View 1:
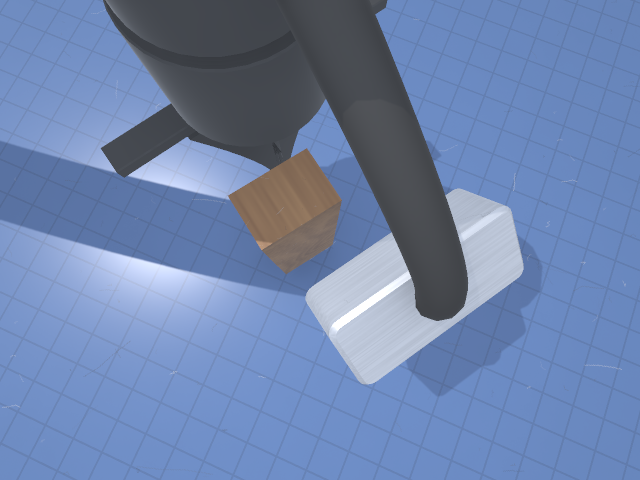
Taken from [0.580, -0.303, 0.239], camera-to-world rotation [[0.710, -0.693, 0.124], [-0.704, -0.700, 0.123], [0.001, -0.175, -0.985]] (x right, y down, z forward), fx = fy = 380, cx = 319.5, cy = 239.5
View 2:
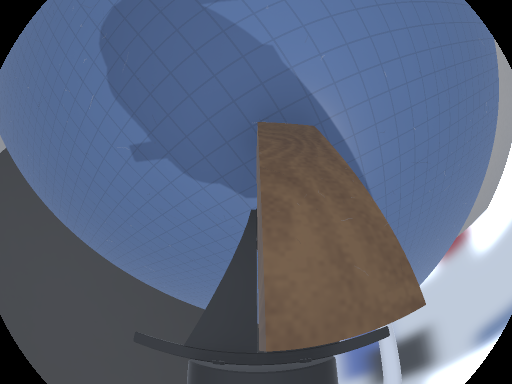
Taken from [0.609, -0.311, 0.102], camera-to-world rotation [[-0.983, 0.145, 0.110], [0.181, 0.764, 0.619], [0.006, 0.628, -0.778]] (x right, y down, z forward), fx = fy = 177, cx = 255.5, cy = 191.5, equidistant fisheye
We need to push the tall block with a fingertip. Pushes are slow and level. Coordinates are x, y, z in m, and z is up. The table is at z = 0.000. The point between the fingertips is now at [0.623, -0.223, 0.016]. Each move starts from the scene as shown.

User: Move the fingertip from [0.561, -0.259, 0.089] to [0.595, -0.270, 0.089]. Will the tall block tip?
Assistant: Yes

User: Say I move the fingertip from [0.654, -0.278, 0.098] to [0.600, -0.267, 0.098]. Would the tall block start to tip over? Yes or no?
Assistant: Yes
